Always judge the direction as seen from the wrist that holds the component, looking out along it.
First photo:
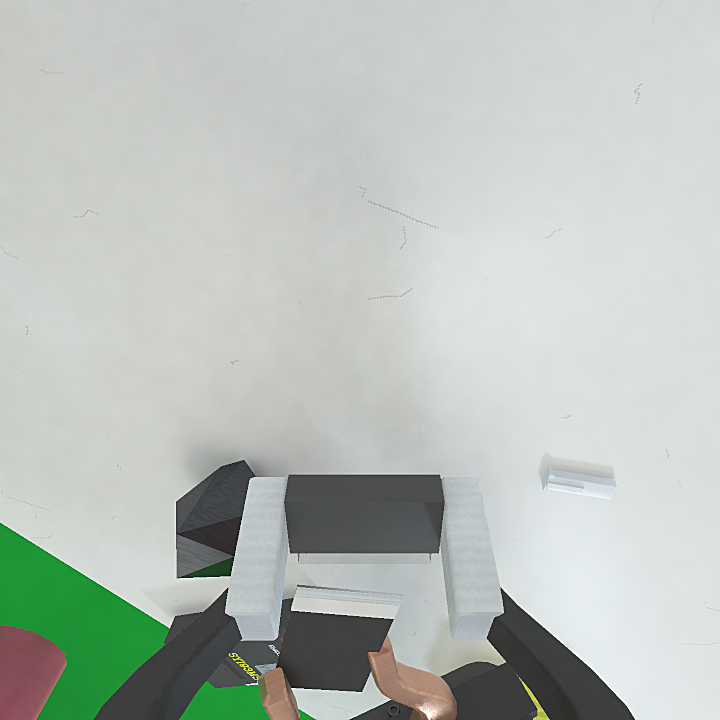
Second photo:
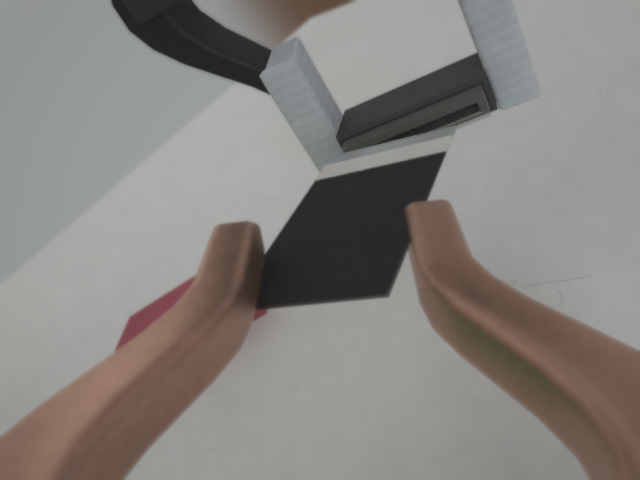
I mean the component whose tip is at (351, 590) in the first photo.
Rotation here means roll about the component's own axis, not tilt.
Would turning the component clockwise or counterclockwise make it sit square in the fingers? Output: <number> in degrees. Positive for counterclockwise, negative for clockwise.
-17.7
